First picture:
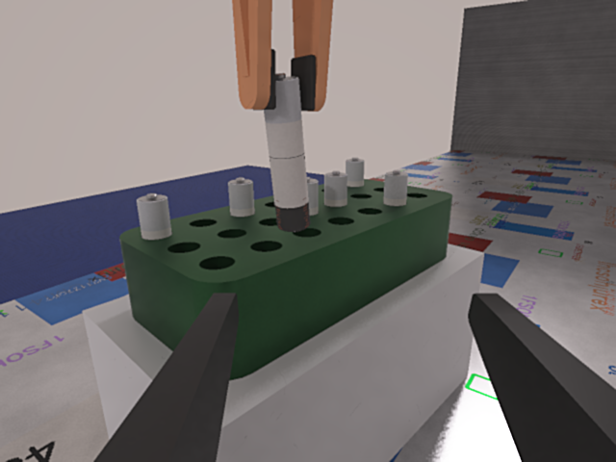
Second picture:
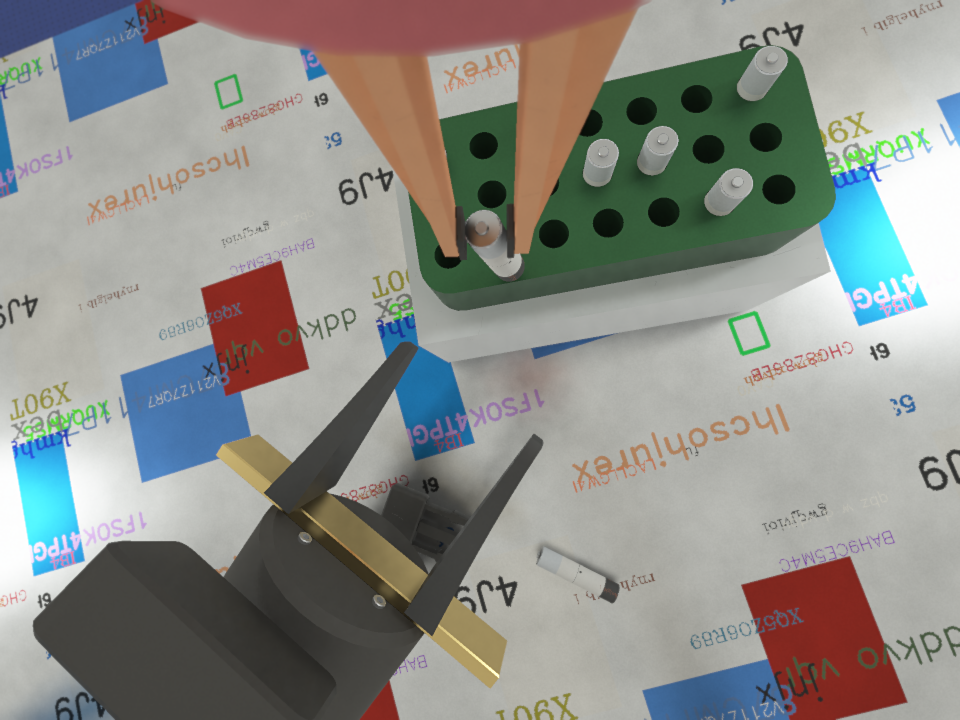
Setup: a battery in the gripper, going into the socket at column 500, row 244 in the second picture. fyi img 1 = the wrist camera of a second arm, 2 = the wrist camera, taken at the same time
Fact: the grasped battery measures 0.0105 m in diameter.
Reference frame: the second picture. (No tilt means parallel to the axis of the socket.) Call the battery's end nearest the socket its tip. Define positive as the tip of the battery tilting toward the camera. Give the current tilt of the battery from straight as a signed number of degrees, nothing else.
-1.9
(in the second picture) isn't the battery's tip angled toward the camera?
no
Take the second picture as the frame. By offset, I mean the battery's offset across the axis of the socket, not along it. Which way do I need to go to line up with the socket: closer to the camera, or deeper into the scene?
Deeper into the scene.
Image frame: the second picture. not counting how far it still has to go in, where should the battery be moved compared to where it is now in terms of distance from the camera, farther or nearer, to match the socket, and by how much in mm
farther, 12.0 mm
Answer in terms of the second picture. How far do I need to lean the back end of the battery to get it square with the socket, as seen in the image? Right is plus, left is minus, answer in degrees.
7.4°
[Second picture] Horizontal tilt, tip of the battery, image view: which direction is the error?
Right
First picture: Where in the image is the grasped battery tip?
(294, 225)
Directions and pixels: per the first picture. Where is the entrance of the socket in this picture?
(266, 246)
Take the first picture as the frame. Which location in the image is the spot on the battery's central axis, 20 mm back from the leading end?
(287, 164)
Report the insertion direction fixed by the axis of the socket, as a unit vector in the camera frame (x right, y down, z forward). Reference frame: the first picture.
[0.01, 0.95, 0.32]
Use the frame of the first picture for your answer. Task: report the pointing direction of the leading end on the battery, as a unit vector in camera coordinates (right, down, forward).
[0.08, 0.90, 0.42]
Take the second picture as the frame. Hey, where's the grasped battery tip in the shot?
(509, 266)
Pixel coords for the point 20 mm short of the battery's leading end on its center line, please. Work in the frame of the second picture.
(499, 252)
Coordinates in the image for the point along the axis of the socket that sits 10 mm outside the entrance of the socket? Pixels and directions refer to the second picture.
(498, 234)
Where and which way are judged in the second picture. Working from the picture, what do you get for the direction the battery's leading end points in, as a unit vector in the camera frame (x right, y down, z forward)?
[0.24, 0.05, 0.97]
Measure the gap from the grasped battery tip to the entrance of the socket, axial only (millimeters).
9.5
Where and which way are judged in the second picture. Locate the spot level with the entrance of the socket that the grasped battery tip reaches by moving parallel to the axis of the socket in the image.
(511, 274)
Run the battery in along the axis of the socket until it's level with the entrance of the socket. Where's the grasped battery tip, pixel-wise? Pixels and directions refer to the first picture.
(294, 253)
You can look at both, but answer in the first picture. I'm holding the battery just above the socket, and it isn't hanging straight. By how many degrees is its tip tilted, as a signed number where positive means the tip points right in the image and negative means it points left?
4.3°
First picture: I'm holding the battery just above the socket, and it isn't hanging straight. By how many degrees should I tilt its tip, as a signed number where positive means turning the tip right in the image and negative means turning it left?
-4.3°
